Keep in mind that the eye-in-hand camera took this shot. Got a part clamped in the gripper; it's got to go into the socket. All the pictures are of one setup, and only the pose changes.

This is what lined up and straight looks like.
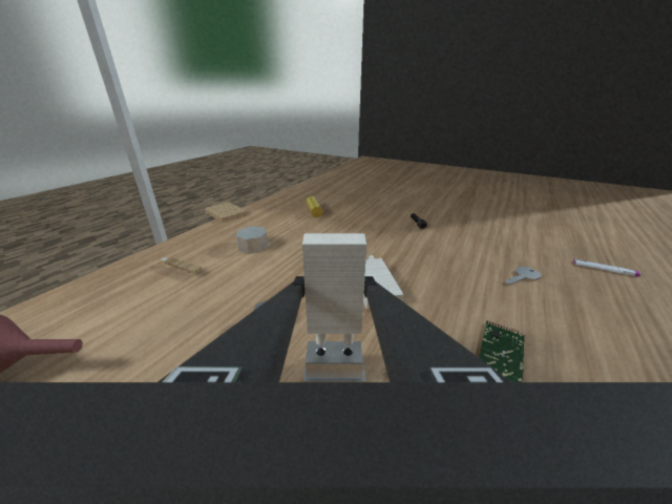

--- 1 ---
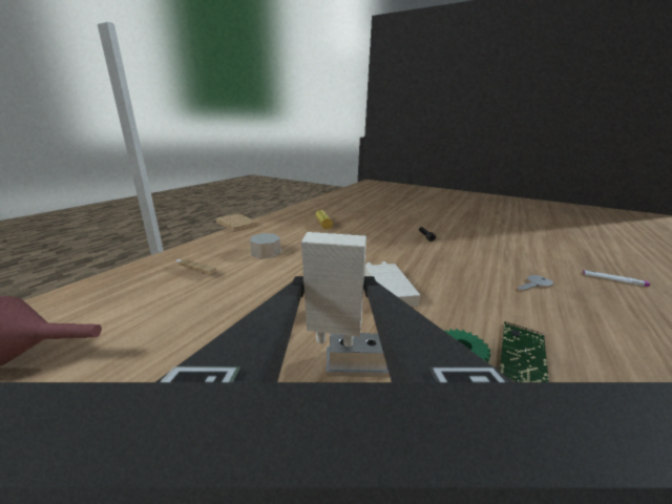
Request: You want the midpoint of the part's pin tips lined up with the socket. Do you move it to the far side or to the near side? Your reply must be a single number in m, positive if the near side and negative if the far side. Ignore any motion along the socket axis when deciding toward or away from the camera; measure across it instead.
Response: -0.0028

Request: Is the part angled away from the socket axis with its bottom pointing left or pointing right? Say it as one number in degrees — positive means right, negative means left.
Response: 1

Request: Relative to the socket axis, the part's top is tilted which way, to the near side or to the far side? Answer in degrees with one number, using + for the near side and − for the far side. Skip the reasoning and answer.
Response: 6

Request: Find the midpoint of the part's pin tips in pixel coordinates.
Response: (334, 342)

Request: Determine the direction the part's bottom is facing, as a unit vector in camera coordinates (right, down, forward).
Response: [0.00, 0.88, 0.47]

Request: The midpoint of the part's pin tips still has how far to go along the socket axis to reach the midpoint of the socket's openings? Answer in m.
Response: 0.0008 m

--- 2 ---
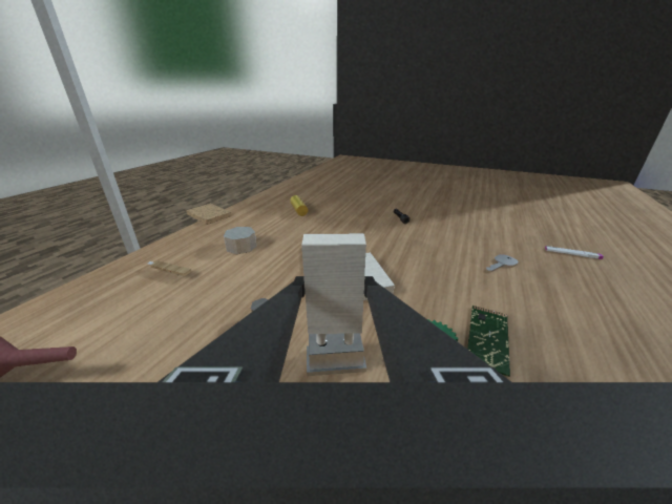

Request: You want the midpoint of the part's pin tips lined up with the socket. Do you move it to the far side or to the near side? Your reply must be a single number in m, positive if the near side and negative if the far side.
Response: -0.0081

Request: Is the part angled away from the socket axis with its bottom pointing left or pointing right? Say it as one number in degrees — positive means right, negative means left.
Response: 1

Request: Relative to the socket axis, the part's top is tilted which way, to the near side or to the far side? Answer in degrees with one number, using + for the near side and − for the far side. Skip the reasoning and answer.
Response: 0

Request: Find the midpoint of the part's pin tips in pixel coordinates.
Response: (335, 342)

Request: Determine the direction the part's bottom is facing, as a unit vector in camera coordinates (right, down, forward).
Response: [0.01, 0.88, 0.48]

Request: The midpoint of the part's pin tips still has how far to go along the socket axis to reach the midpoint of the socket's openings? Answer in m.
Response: 0.0083 m

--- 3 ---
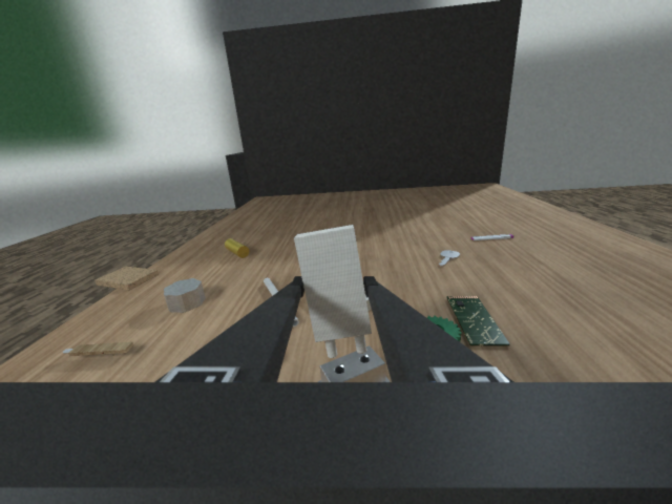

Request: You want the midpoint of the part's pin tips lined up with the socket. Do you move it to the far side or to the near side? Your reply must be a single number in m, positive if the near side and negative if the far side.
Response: -0.0035

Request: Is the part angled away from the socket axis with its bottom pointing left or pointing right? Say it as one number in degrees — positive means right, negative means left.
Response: 6

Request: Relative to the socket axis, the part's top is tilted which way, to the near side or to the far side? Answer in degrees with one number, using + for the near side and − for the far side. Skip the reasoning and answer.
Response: -11

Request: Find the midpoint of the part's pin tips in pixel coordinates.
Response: (347, 353)

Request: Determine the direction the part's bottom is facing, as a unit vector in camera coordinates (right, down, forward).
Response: [0.18, 0.97, 0.17]

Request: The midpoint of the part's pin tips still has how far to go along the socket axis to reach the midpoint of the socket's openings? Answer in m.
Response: 0.0113 m

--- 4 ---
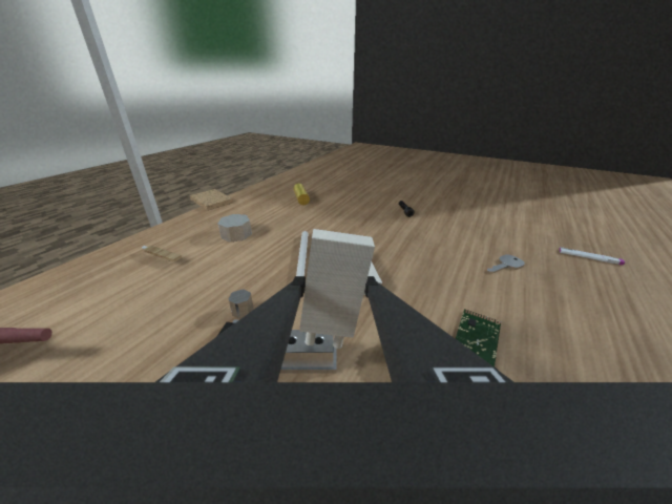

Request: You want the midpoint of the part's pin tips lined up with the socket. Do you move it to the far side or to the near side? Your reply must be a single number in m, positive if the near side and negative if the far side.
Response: -0.0062

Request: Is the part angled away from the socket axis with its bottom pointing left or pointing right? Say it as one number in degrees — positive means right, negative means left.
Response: -9

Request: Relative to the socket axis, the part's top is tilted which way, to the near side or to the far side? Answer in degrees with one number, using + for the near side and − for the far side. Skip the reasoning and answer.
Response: -5

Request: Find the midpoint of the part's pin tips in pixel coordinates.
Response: (323, 344)

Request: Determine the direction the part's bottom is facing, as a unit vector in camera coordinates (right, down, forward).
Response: [-0.15, 0.90, 0.41]

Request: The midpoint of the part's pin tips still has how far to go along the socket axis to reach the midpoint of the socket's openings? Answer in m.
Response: 0.0020 m

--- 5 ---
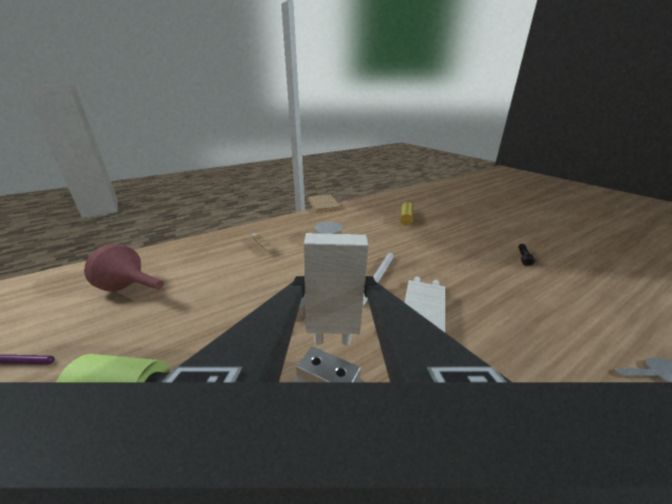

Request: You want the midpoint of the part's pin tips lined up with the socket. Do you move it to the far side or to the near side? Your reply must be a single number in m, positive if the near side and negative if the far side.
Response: 0.0100

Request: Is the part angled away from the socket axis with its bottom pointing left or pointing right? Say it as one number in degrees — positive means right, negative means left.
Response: -2

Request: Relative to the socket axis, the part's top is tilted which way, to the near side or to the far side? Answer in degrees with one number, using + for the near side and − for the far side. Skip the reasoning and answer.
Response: 0

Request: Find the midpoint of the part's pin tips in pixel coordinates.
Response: (332, 342)

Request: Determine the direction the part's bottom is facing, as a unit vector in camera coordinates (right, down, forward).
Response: [-0.03, 0.88, 0.48]

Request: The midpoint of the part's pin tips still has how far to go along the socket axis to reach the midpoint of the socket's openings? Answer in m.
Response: 0.0104 m
